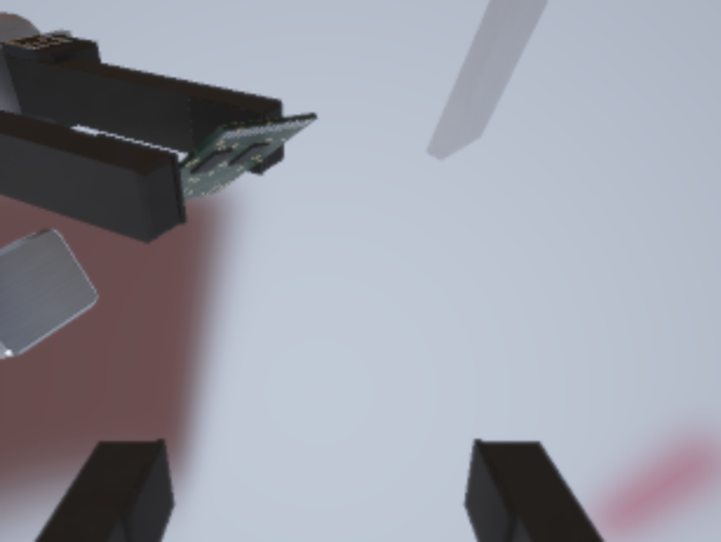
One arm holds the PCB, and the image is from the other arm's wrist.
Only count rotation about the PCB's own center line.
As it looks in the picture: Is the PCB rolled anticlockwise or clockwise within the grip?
clockwise
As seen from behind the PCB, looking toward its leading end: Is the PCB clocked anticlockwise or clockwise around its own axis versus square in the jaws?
anticlockwise
